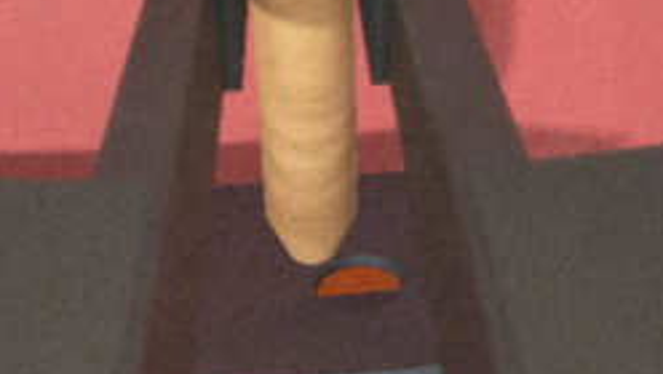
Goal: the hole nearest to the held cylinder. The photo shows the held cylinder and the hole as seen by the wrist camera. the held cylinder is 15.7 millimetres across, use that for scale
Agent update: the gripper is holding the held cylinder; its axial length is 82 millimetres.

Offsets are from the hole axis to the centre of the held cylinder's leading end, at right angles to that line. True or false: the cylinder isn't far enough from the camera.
True
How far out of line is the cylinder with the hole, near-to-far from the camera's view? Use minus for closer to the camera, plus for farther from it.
-2.1 mm
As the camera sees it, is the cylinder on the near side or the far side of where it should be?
the near side
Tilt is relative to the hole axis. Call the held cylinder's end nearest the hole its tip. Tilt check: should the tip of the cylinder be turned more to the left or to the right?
right
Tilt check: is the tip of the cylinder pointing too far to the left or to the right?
left
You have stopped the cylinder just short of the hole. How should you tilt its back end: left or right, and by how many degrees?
Left, 2°
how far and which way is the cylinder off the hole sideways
7.9 mm left
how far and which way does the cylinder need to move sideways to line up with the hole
7.9 mm right
